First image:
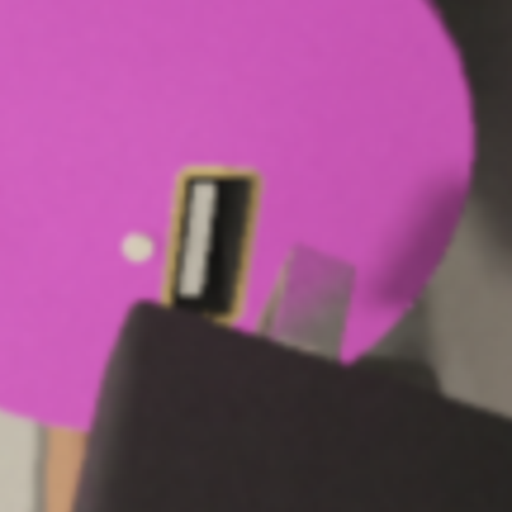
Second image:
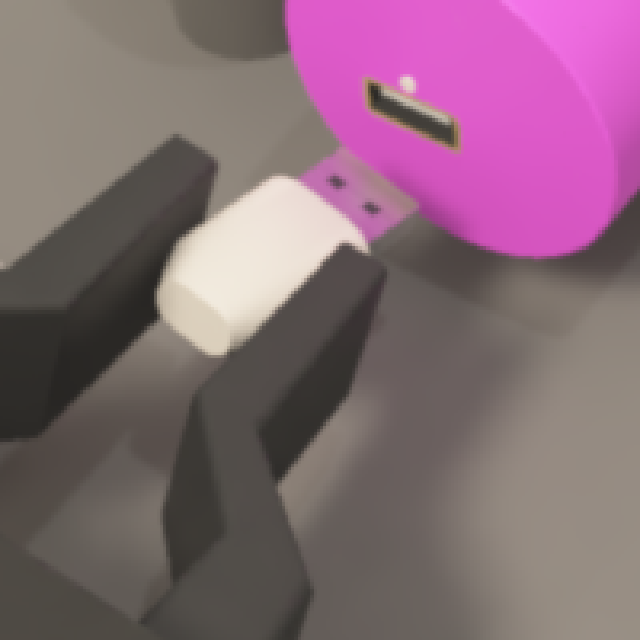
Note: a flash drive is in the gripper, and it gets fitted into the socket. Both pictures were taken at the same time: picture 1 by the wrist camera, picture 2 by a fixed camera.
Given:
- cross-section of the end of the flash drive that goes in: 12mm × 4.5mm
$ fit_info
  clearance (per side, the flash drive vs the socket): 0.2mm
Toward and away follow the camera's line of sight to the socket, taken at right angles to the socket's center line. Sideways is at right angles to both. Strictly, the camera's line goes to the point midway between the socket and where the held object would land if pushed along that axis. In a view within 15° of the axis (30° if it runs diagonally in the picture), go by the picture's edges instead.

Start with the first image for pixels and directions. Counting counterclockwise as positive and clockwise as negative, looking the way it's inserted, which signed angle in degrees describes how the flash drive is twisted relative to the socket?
-13°

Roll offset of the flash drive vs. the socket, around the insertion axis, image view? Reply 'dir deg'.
cw 13

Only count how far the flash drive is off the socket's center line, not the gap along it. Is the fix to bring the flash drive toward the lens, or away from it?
Toward the lens, 1.2 mm.

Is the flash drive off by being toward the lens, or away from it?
Away from the lens, 1.2 mm.

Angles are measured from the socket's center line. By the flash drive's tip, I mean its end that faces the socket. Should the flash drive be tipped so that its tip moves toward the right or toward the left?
Its tip should move toward the left.

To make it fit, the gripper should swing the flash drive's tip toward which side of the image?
Left

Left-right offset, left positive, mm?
-4.9 mm

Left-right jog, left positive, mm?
4.9 mm
